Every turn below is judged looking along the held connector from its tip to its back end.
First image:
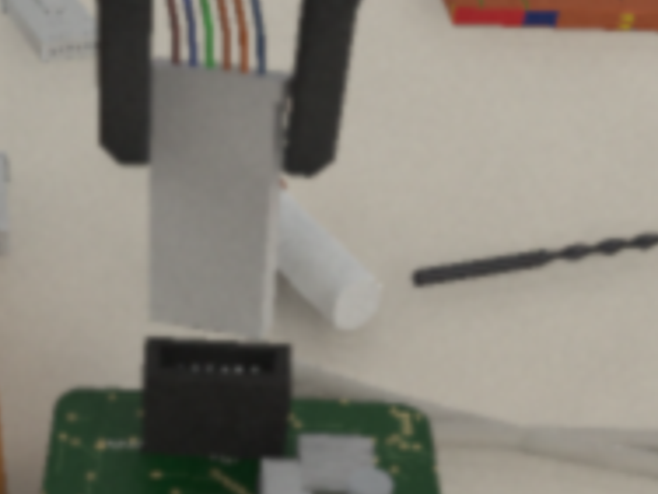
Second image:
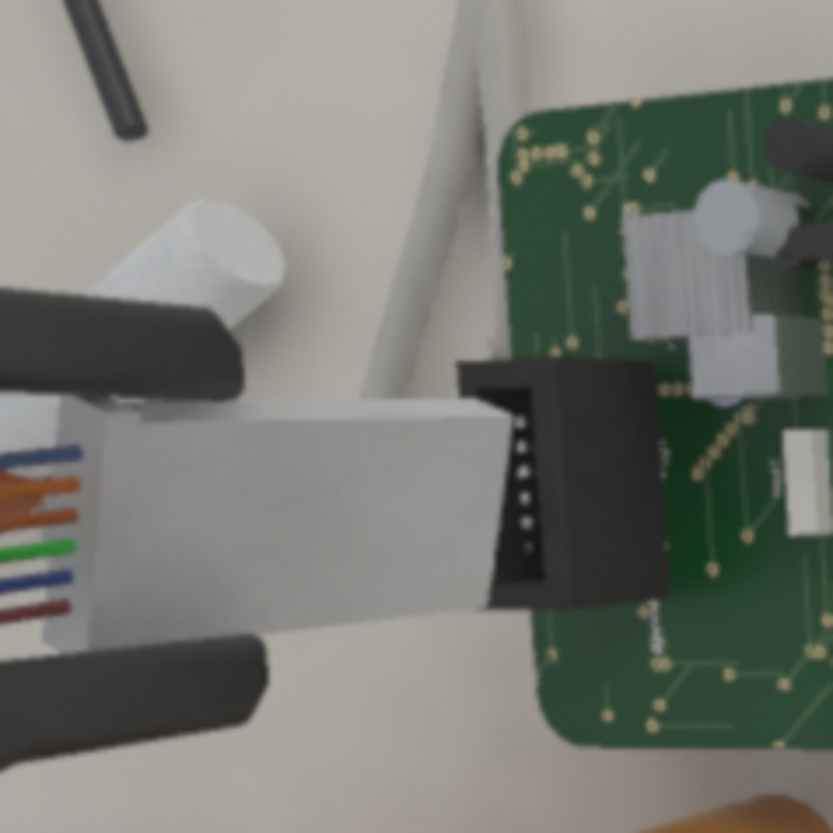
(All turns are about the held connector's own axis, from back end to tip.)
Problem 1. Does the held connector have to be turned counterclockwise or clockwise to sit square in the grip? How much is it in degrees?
Clockwise, 19°
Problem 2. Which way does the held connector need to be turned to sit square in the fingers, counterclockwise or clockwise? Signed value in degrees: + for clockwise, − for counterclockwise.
19
